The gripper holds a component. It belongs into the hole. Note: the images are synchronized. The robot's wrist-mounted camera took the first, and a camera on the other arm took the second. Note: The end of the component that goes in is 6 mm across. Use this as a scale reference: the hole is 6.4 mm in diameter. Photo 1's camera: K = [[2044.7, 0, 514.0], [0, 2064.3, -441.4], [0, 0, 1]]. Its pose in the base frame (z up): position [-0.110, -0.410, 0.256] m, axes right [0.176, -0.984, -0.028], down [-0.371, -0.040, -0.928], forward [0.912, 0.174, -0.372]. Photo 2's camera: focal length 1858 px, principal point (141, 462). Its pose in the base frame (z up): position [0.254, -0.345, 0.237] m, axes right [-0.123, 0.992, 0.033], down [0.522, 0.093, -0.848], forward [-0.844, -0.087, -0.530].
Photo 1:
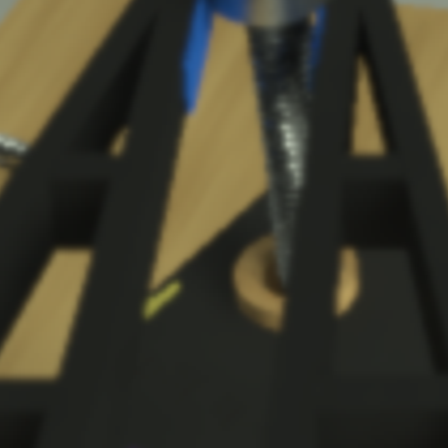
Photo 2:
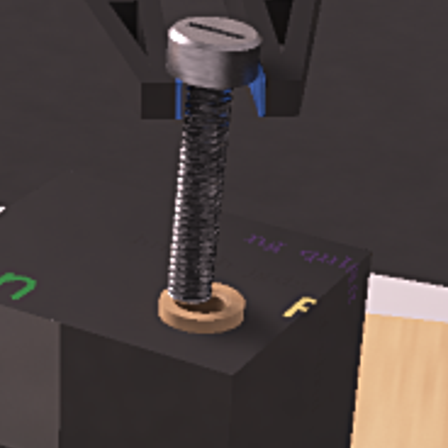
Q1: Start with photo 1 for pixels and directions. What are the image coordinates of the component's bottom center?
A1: (312, 273)
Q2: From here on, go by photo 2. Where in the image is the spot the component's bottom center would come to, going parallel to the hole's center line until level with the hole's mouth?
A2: (189, 296)
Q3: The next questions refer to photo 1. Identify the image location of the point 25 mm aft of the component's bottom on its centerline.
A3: (281, 44)
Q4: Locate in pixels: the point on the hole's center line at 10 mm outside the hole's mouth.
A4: (288, 180)
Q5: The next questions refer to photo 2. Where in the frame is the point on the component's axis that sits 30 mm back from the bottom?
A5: (211, 78)
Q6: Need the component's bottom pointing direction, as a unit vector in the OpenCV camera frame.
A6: [-0.08, 0.85, 0.53]
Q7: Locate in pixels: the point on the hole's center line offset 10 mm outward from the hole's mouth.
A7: (206, 231)
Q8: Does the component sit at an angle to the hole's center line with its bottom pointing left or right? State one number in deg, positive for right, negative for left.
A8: -2
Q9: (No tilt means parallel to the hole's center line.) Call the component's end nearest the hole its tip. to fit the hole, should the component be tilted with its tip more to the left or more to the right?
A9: right
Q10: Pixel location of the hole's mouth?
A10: (202, 300)
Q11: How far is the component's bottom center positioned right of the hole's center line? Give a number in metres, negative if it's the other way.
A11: -0.0017
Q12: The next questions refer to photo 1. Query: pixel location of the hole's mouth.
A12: (295, 269)
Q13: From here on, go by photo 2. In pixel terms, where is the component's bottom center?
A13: (189, 295)
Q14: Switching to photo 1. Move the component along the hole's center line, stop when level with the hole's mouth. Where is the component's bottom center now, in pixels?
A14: (312, 276)
